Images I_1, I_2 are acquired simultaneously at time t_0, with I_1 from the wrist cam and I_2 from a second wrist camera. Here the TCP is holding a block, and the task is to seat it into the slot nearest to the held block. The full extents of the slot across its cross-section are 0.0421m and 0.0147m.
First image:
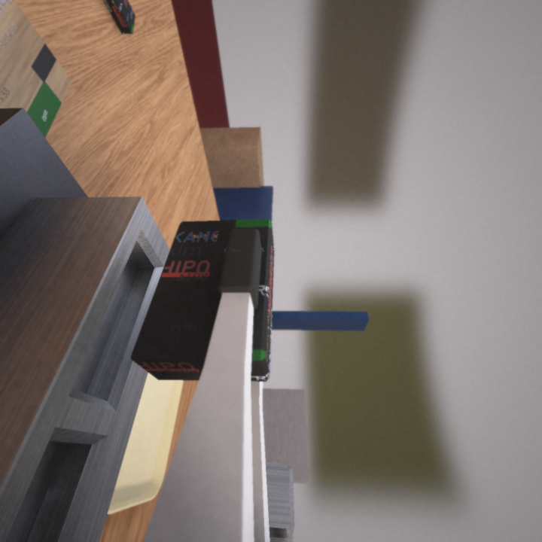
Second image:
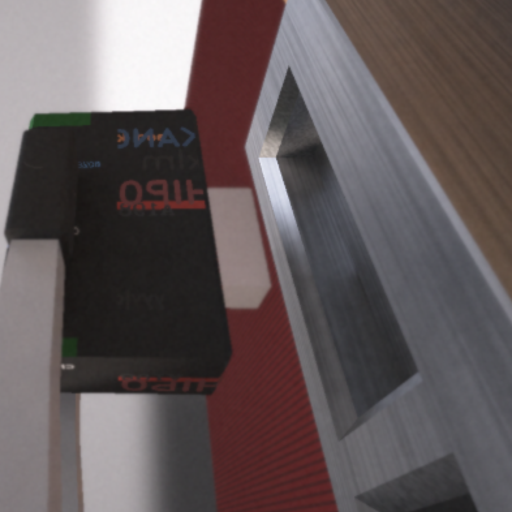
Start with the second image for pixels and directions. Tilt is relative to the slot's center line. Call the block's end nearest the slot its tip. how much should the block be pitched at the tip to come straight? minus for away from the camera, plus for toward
-2°
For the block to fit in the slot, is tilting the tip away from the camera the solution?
Yes
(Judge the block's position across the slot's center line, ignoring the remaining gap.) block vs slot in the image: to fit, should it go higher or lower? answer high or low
high
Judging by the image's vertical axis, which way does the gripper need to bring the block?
Up
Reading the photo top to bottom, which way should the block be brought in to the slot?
Toward the top
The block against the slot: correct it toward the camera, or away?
toward the camera
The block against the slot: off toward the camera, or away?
away
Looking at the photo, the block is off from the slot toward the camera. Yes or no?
No
